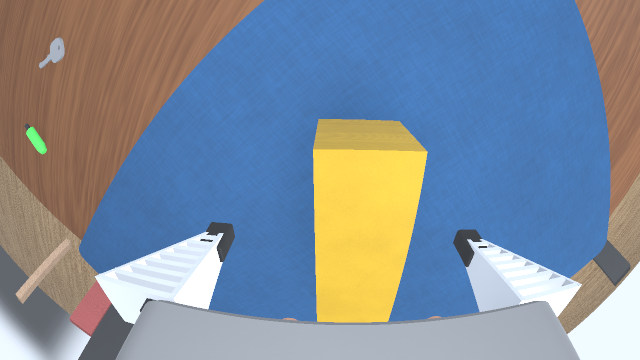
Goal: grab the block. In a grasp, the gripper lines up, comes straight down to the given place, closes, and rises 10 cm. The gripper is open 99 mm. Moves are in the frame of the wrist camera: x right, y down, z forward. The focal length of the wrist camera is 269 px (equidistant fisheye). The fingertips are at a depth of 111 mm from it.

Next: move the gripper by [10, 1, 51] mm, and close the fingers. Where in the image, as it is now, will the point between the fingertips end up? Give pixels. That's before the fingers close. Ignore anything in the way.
[355, 220]

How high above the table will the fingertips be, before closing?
32 mm

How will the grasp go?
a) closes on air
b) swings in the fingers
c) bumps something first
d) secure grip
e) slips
d

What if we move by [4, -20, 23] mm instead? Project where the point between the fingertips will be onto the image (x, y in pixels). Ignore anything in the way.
[352, 187]

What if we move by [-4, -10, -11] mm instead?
[342, 216]

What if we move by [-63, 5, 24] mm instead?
[224, 234]

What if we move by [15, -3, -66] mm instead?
[457, 288]

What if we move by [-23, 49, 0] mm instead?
[295, 335]
